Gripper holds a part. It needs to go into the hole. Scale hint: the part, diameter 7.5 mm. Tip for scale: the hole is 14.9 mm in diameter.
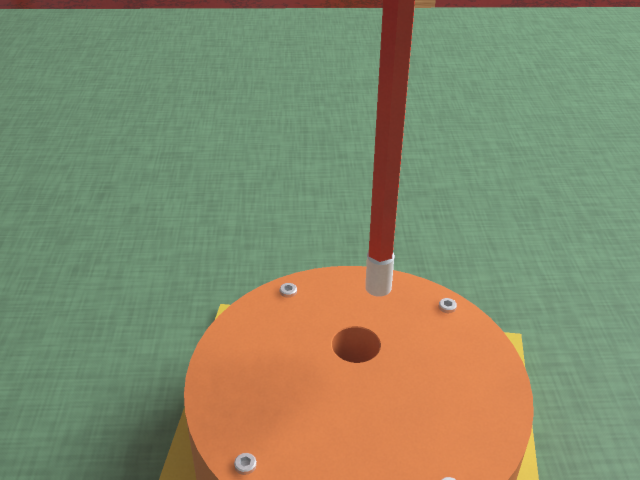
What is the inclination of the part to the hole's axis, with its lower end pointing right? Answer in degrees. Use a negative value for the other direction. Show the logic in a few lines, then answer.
Lower end at (378, 289)
50 mm back along its center line: (389, 140)
If it were straight, that would be at (390, 136)
The difference has a component of 1.4 px left
At about 4.18 px/mm, that's 1.4 / 4.18 = 0.3 mm
Its top leans asin(0.3 / 50) = 0° that way
Final answer: 0
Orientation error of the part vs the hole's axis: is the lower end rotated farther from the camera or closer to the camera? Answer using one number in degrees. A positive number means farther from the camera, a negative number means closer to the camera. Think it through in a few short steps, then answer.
Lower end at (378, 289)
50 mm back along its center line: (389, 140)
If it were straight, that would be at (390, 136)
The difference has a component of 4.6 px closer to the camera
At about 2.12 px/mm, that's 4.6 / 2.12 = 2.2 mm
Its top leans asin(2.2 / 50) = 3° that way, so its lower end points farther from the camera
Final answer: 3
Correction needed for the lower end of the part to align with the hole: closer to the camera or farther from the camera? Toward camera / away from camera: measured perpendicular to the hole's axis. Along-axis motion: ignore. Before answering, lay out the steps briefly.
Lower end at (378, 289), hole at (355, 344)
Gap along the axis ≈ 25.9 mm
Pushed straight in, it lands at (373, 352)
Its miss has a component of 6.9 px closer to the camera
Scale that way ≈ 2.39 px/mm
Offset = 6.9 / 2.39 = 2.9 mm
Final answer: farther
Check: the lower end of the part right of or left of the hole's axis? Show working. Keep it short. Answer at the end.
Lower end at (378, 289), hole at (355, 344)
Gap along the axis ≈ 25.9 mm
Pushed straight in, it lands at (373, 352)
Its miss has a component of 17.8 px right
Scale that way ≈ 3.25 px/mm
Offset = 17.8 / 3.25 = 5.5 mm
Final answer: right
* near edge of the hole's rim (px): (354, 362)
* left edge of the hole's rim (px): (331, 342)
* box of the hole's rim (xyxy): [331, 326, 379, 362]
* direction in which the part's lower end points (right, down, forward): [0.00, 0.76, 0.65]
